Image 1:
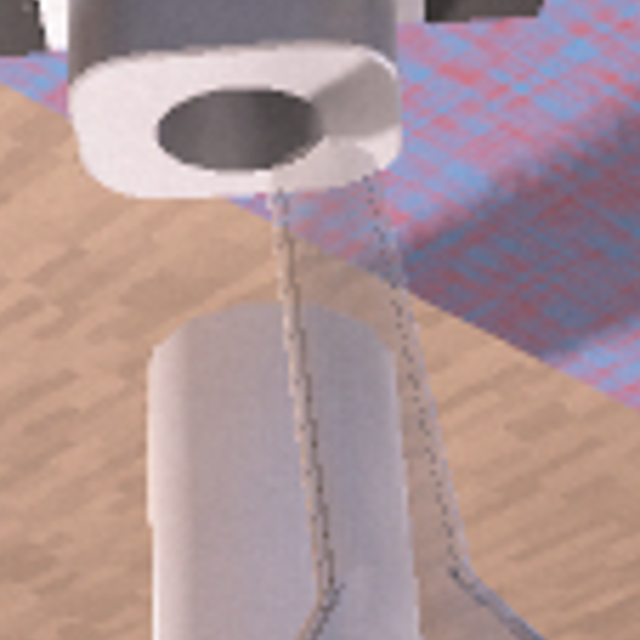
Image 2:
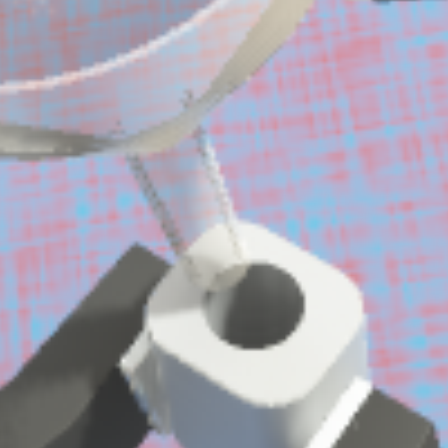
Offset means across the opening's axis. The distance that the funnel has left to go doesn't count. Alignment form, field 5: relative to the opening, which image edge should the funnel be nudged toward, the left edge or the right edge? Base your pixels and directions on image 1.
Left edge
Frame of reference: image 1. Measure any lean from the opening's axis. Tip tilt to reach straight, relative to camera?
5.1° toward the camera.
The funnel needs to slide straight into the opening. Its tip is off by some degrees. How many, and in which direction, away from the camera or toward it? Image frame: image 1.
5.1 degrees, away from the camera.
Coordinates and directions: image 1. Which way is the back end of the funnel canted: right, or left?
It's canted right.
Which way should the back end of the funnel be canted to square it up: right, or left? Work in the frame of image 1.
It should be canted left.
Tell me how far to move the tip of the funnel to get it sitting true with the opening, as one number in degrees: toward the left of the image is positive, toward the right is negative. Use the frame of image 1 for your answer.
-5.0°
